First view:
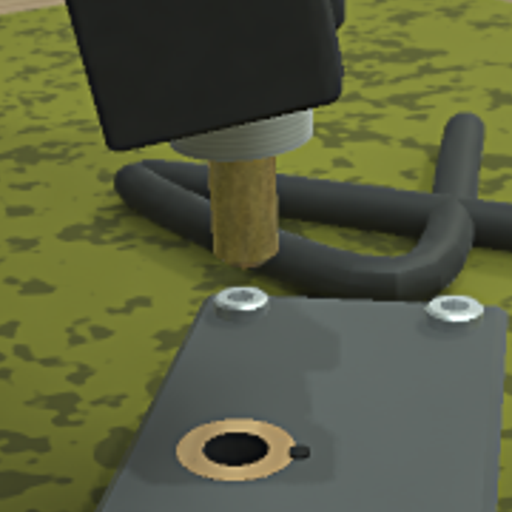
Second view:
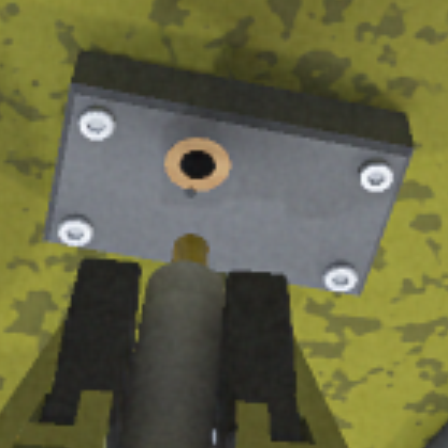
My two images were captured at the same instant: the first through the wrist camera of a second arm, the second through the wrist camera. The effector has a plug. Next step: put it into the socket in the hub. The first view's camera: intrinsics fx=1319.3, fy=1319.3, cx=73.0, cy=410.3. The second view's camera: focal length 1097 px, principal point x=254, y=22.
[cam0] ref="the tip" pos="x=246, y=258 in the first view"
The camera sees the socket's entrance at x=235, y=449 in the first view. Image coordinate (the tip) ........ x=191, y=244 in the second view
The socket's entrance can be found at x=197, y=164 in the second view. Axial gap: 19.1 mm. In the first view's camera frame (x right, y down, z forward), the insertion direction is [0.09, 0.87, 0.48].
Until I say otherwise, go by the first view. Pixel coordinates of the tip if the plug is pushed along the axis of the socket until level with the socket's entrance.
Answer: x=251, y=449

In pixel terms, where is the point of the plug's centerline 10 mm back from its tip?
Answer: x=240, y=147

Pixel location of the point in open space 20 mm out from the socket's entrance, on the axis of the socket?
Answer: x=228, y=249

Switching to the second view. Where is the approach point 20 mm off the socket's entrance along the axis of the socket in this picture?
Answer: x=191, y=241

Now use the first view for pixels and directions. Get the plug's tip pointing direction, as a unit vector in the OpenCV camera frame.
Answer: [0.11, 0.85, 0.51]

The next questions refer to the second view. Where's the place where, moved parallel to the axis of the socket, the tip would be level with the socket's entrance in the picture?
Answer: x=197, y=171

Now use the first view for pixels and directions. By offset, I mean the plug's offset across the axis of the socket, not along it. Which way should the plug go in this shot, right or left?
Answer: It should go left.

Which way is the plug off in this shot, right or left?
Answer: It's off to the right.

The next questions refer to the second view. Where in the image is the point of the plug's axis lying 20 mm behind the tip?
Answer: x=180, y=336

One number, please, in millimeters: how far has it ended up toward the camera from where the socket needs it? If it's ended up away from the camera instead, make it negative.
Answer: -1.5 mm

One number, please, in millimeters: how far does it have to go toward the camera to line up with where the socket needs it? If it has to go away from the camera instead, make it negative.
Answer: +1.5 mm
